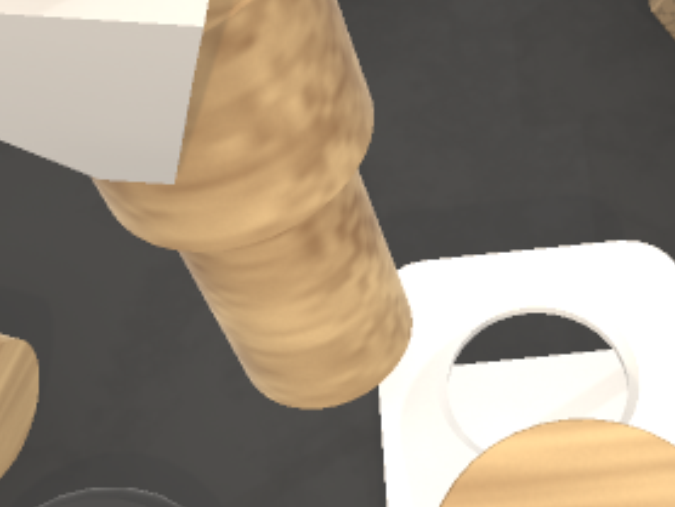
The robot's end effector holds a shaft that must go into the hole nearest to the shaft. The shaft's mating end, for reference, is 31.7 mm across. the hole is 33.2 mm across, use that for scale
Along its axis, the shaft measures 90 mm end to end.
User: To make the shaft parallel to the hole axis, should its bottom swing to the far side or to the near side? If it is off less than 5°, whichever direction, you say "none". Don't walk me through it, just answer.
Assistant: Far side

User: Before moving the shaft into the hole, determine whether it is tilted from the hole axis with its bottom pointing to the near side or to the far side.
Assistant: Near side

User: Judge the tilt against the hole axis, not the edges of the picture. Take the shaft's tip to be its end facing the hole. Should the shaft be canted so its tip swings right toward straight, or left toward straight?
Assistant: Left

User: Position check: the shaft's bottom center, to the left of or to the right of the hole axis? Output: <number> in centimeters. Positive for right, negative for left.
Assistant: -3.69

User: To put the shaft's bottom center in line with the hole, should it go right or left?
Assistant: Right

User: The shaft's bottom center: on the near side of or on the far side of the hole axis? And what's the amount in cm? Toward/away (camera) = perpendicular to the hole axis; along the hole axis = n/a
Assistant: 0.87 cm to the far side

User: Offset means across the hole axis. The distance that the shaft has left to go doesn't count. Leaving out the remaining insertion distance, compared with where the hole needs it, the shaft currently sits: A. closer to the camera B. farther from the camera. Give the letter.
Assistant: B

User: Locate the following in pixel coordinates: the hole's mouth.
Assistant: (537,378)

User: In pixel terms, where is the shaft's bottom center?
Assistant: (326,334)

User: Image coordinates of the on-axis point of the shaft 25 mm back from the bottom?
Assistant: (286,247)

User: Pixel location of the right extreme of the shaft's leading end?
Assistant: (412,316)

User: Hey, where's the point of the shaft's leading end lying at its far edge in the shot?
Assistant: (323,267)

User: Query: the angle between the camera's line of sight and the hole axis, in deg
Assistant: 29

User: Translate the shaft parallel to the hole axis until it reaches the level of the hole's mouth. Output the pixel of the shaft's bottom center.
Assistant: (333,361)
